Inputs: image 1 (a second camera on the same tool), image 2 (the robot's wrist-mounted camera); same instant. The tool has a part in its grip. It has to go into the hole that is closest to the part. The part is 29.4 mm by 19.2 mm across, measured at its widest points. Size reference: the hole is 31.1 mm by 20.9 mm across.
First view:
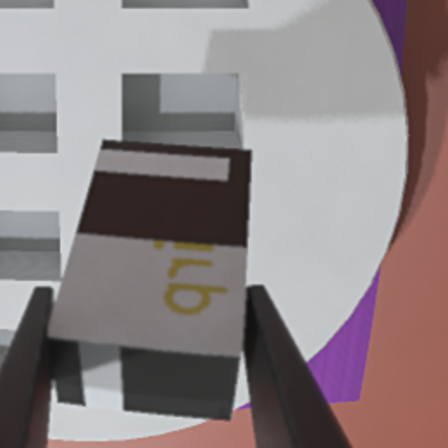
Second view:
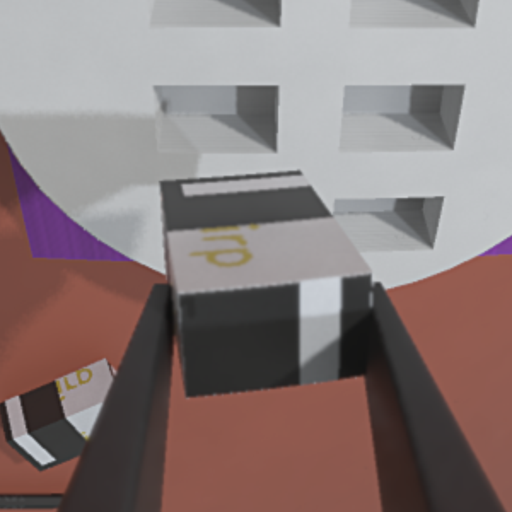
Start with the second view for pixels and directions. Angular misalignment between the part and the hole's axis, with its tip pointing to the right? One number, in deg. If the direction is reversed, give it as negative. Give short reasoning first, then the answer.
Tip at (231, 218)
30 mm back along its center line: (256, 282)
If it were straight, that would be at (230, 328)
The difference has a component of 24.2 px to the right
At about 5.66 px/mm, that's 24.2 / 5.66 = 4.3 mm
Its rear end leans asin(4.3 / 30) = 8° that way, so its tip points to the left
Answer: -8
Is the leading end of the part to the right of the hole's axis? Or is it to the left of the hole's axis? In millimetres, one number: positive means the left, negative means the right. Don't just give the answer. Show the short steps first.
Tip at (231, 218), hole at (216, 120)
Gap along the axis ≈ 39.1 mm
Pushed straight in, it lands at (233, 112)
Its miss has a component of 16.8 px to the right
Scale that way ≈ 3.98 px/mm
Offset = 16.8 / 3.98 = 4.2 mm
Answer: -4.2
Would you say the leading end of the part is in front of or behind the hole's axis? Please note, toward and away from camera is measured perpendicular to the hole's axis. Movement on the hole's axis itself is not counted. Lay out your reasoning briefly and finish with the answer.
The second view: tip at (231, 218), hole at (216, 120)
The first view: tip at (176, 180), hole at (183, 113)
Let g be the gap along the axis, d the offset away from the second view's camera, and s the offset to the right in the second view
s ≈ 4.2 mm
In the second view it looks 20.4 mm out along the axis: 0.58 g + 0.82 d - 0.02 s = 20.4
In the first view it looks 12.8 mm out along the axis: 0.3 g - 0.91 d - 0.28 s = 12.8
Solving: g = 38.9 mm, d = -2.5 mm
Answer: In front
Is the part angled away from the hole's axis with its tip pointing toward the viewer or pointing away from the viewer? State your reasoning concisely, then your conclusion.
Tip at (231, 218)
30 mm back along its center line: (256, 282)
If it were straight, that would be at (230, 328)
The difference has a component of 37.4 px toward the viewer
At about 3.65 px/mm, that's 37.4 / 3.65 = 10.2 mm
Its rear end leans asin(10.2 / 30) = 20° that way, so its tip points away from the viewer
Answer: Away
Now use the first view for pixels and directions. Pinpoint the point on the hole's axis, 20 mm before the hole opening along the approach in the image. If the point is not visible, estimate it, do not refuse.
(190, 139)
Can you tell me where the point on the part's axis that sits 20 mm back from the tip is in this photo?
(164, 252)
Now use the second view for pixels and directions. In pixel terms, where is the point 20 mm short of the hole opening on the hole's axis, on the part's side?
(214, 170)
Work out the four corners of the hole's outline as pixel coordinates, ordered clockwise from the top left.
(152, 85), (279, 85), (277, 153), (157, 152)
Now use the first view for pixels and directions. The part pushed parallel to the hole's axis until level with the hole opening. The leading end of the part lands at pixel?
(166, 123)
